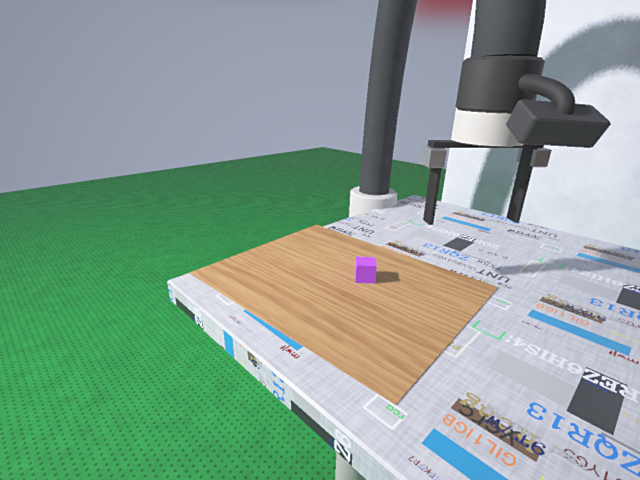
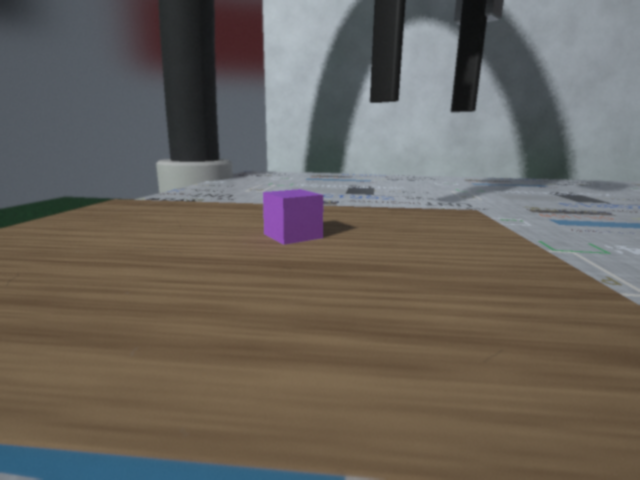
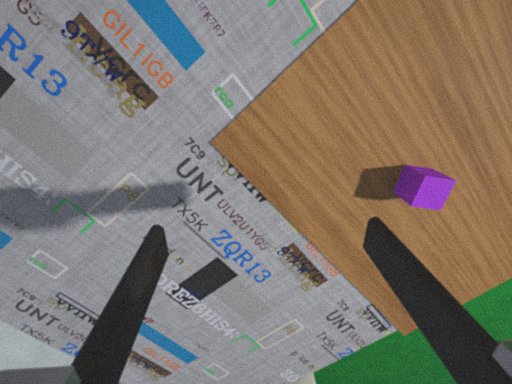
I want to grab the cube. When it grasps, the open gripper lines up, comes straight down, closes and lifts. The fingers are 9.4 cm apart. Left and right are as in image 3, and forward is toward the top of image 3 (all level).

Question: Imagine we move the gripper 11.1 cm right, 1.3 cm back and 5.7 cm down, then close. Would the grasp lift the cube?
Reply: Yes

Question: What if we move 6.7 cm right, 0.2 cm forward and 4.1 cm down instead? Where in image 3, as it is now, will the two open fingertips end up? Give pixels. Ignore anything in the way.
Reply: (294, 196) and (440, 191)

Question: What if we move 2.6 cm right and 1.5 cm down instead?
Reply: (225, 222) and (399, 216)

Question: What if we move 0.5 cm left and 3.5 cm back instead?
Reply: (166, 297) and (342, 288)

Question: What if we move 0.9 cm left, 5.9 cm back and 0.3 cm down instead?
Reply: (168, 322) and (329, 314)
